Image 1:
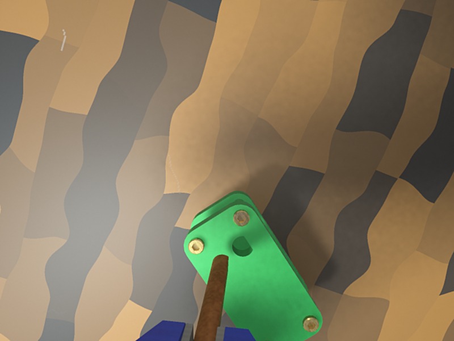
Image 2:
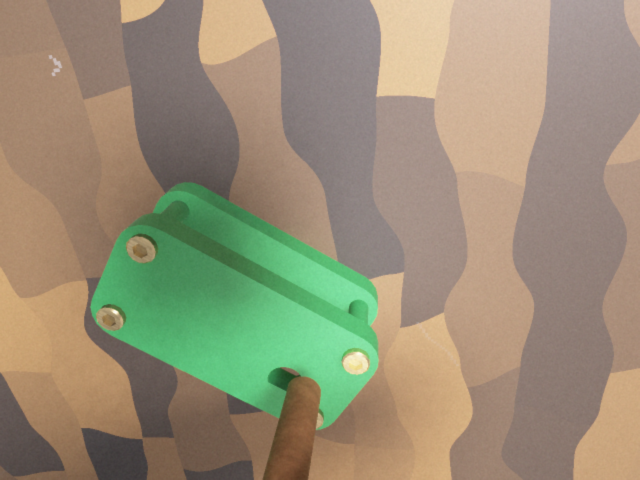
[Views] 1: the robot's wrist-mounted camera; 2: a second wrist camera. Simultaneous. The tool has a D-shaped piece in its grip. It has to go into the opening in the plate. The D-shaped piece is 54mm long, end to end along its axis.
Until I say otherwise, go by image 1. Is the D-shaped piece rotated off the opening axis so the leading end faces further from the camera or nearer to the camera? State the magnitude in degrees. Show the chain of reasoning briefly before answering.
Leading end at x=222, y=263
30 mm back along its center line: x=209, y=333
If it were straight, that would be at x=220, y=318
The difference has a component of 15.9 px further from the camera
At about 3.7 px/mm, that's 15.9 / 3.7 = 4.3 mm
Its rear end leans asin(4.3 / 30) = 8° that way, so its leading end points nearer to the camera
Answer: nearer, 8°
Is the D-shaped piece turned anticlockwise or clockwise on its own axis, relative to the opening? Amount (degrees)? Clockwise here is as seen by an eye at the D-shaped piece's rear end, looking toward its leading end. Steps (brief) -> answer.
Across its leading end, its midline runs from x=214, y=262 to x=230, y=263
Matched to the opening, that would run from x=215, y=266 to x=229, y=259
So it's rolled about 35° clockwise
Answer: clockwise, 35°
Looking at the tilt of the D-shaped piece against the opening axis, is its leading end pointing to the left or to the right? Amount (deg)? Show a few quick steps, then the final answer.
Leading end at x=222, y=263
30 mm back along its center line: x=209, y=333
If it were straight, that would be at x=220, y=318
The difference has a component of 11.1 px to the left
At about 4.01 px/mm, that's 11.1 / 4.01 = 2.8 mm
Its rear end leans asin(2.8 / 30) = 5° that way, so its leading end points to the right
Answer: right, 5°
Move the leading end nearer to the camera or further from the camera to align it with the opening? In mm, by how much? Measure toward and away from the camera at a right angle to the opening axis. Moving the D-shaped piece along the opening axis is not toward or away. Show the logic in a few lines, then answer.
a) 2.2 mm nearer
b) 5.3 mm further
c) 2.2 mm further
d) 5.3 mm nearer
Image 1: leading end at x=222, y=263, opening at x=242, y=246
Image 2: leading end at x=303, y=391, opening at x=285, y=381
Let g be the gap along the axis, d the offset away from image 1's camera, and s the offset to the right in image 1
s ≈ -7.7 mm
In image 1 it looks 4.8 mm out along the axis: 0.38 g + 0.92 d + 0.08 s = 4.8
In image 2 it looks 1.1 mm out along the axis: 0.68 g - 0.54 d + 0.49 s = 1.1
Solving: g = 8.9 mm, d = 2.2 mm
Answer: a
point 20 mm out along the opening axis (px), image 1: x=246, y=271
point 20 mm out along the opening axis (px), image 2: x=267, y=453
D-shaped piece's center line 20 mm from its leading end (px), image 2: x=289, y=460
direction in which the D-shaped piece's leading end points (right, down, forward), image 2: [0.09, -0.27, 0.96]
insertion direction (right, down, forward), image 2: [0.10, -0.43, 0.90]
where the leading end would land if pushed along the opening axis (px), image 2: x=309, y=363
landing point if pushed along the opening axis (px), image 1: x=223, y=252
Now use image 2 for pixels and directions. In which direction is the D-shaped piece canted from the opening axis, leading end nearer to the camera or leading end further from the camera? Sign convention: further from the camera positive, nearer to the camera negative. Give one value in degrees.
+10
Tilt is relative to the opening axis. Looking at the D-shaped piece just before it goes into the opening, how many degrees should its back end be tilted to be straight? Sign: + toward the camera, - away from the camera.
-10°
